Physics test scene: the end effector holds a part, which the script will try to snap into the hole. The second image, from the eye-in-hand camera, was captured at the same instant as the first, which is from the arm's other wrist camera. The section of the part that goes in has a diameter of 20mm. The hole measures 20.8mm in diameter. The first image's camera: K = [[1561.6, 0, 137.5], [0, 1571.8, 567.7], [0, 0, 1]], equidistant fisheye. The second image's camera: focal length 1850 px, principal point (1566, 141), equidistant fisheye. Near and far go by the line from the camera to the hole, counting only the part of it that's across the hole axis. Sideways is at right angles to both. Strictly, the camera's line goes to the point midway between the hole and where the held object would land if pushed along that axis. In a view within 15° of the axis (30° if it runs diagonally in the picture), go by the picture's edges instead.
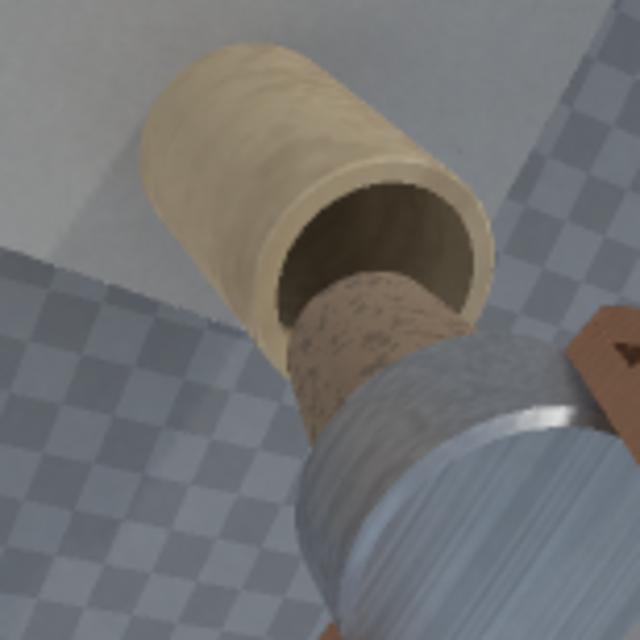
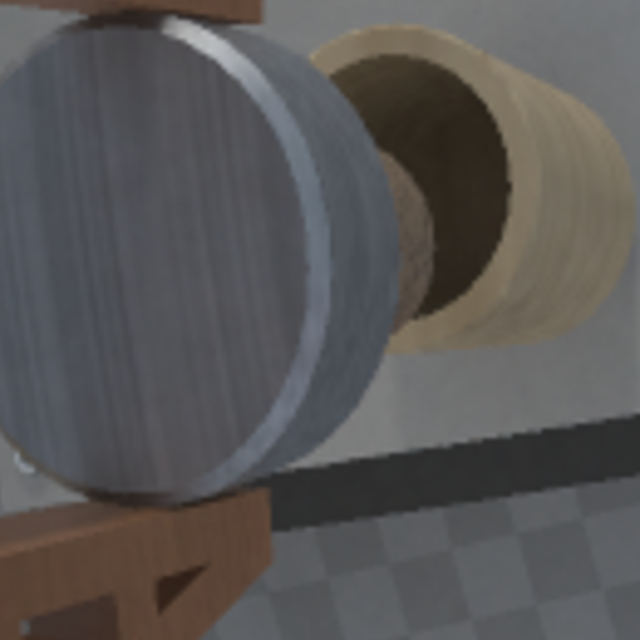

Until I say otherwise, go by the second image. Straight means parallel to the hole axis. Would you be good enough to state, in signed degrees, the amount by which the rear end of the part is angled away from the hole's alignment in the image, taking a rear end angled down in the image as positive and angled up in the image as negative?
+4°

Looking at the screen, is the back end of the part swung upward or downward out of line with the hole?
downward

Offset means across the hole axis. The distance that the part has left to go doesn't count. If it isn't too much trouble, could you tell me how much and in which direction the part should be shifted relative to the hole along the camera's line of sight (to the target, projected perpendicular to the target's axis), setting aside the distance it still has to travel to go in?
0.9 mm toward the camera

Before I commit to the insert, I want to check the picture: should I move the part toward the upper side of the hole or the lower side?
Move it toward the upper side in the picture.

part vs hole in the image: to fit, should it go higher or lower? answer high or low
high

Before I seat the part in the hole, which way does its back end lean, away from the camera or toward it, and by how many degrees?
Away from the camera, by 2 degrees.

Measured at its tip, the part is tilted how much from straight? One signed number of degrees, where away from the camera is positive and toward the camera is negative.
-2°

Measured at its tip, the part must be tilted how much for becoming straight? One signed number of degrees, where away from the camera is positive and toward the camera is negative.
+2°
